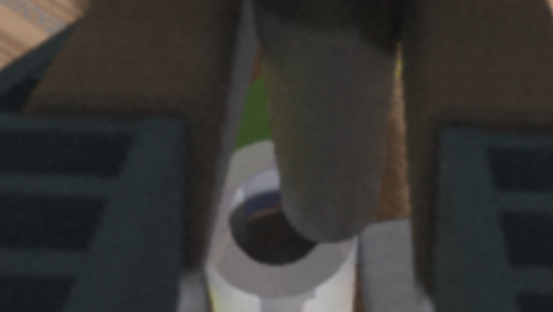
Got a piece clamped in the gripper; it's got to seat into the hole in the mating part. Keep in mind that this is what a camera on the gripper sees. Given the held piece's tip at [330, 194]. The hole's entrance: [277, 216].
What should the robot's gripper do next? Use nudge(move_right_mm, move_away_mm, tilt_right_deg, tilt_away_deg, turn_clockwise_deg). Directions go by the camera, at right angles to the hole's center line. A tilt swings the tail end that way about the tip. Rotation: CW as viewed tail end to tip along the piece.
nudge(-6.5, 0.4, 1, 7, 0)
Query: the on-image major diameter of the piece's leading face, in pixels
98
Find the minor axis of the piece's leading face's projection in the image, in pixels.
97
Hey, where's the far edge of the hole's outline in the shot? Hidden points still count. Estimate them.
[277, 169]
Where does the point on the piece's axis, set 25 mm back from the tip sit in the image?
[330, 141]
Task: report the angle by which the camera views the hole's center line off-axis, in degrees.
18.8
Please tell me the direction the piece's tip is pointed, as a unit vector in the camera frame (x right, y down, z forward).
[-0.03, 0.44, 0.90]
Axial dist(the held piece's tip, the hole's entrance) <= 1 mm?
No
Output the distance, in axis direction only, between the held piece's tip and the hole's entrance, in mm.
8.8
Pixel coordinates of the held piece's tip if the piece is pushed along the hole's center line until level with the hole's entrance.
[329, 218]
